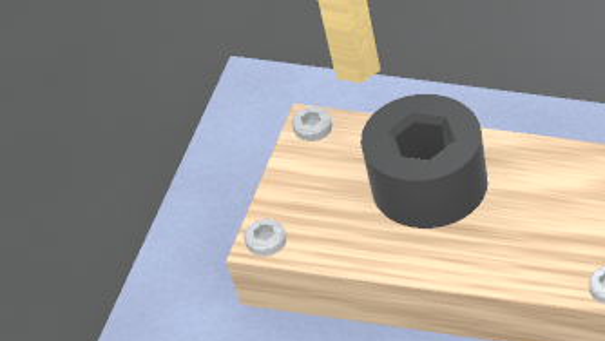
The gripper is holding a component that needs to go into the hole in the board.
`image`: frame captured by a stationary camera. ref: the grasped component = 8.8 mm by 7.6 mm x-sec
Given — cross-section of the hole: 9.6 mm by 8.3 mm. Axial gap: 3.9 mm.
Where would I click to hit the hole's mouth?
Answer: (421, 136)
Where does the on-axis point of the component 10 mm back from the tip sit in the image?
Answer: (347, 22)
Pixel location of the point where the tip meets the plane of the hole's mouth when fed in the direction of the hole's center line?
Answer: (360, 84)
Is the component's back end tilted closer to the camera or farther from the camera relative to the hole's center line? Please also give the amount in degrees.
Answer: closer, 3°
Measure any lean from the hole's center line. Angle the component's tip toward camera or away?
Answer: toward
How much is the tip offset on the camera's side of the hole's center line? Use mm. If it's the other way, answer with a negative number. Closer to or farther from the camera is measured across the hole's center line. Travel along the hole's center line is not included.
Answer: -14.7
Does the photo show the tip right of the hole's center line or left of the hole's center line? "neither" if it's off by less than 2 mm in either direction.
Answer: left
